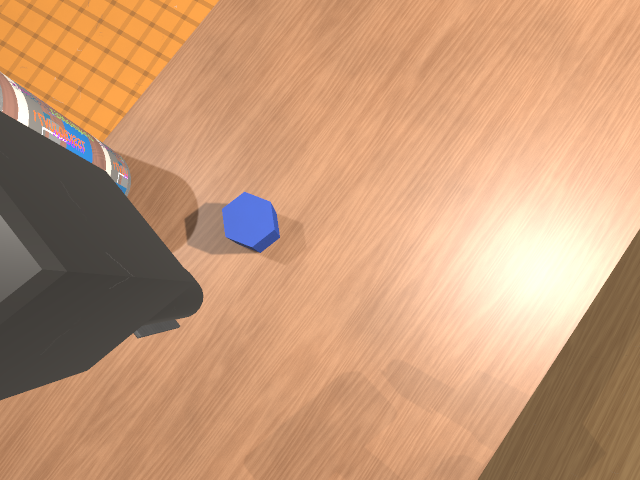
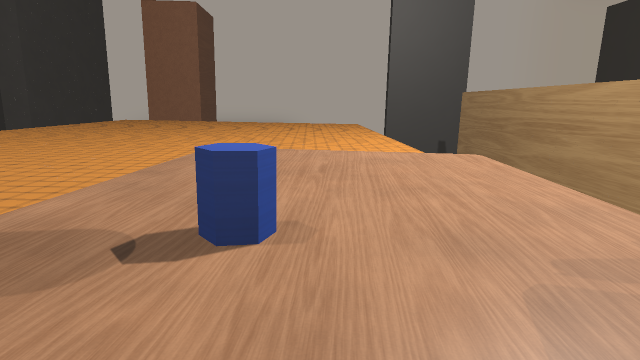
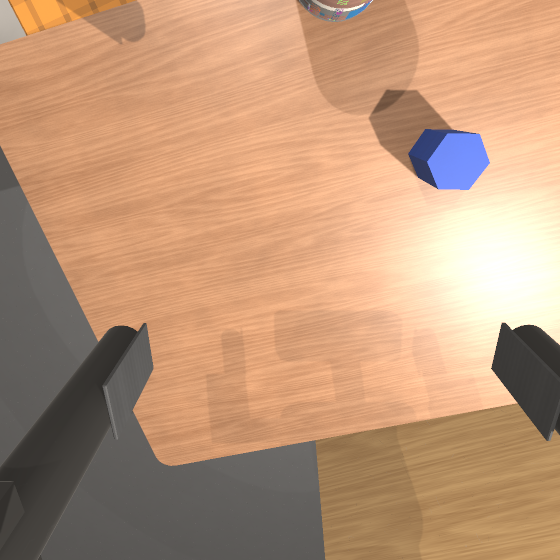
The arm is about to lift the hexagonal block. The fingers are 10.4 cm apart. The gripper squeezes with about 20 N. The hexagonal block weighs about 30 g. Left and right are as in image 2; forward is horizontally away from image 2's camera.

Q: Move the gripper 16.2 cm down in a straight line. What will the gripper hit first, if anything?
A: Nothing
